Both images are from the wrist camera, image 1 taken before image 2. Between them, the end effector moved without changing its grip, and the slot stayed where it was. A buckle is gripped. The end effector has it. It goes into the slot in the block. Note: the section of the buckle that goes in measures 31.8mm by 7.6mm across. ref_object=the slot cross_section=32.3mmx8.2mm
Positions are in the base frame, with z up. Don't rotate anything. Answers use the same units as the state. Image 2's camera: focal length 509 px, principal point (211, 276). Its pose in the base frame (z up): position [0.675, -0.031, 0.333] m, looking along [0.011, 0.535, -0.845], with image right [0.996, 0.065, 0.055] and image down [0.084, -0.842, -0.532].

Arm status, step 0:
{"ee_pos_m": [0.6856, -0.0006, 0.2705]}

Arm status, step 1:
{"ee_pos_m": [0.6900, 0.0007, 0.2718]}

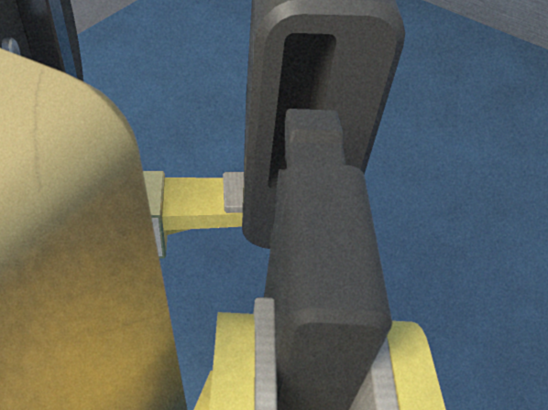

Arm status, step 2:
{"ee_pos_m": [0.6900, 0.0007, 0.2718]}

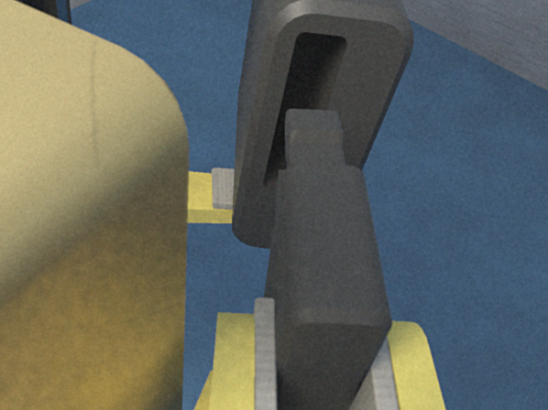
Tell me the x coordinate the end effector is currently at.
0.6900 m
